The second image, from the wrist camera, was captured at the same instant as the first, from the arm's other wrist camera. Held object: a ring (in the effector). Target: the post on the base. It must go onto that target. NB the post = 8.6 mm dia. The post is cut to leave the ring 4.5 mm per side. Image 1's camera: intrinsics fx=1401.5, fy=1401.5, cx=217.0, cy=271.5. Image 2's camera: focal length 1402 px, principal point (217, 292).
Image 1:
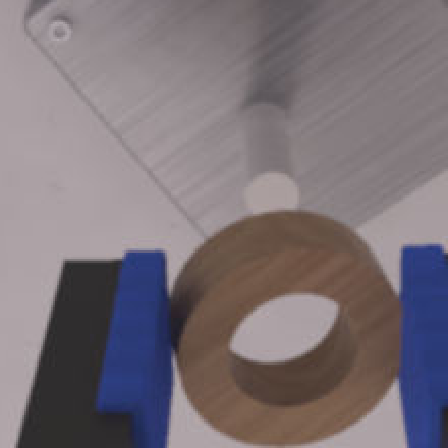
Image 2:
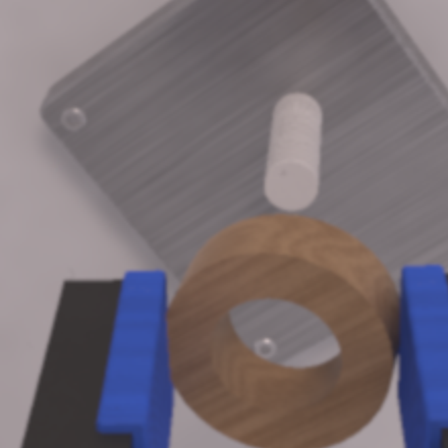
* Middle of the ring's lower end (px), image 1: (276, 308)
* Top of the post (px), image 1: (272, 196)
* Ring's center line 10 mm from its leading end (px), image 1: (292, 347)
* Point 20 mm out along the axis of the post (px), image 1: (279, 256)
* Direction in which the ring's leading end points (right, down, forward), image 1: [-0.17, -0.48, 0.86]
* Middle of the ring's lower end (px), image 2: (291, 313)
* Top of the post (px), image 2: (291, 186)
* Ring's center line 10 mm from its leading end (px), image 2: (277, 351)
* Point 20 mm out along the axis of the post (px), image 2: (285, 245)
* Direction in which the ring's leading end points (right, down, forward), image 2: [0.23, -0.49, 0.84]
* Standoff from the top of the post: 37.3 mm
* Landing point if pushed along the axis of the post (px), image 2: (300, 194)
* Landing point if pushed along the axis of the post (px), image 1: (263, 189)
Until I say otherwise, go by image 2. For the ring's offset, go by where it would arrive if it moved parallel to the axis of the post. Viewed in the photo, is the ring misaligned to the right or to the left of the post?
Right
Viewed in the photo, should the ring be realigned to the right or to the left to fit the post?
Left
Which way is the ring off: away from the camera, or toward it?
away
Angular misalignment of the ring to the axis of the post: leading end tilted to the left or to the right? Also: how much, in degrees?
Right, 8°
